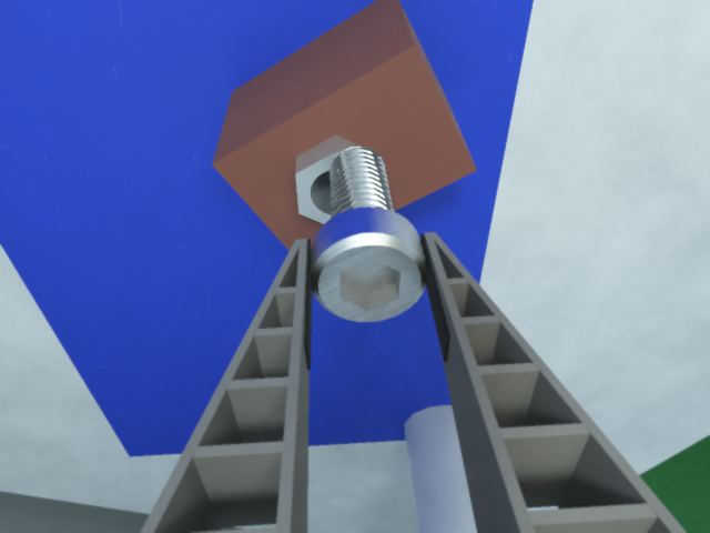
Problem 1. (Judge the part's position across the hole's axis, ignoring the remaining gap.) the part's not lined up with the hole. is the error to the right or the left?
to the right
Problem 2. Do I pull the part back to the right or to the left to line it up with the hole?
left
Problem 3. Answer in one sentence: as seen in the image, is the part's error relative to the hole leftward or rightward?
Its error is rightward.
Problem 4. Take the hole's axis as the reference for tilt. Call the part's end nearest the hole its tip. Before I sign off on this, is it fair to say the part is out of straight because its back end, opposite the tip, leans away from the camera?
No
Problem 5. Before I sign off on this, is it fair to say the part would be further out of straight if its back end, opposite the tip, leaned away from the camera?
No
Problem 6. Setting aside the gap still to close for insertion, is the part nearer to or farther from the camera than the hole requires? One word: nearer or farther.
nearer
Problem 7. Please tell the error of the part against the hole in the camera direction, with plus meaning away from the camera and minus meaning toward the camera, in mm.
-9.5 mm
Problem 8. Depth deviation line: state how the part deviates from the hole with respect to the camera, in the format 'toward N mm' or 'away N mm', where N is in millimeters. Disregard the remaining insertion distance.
toward 9.5 mm
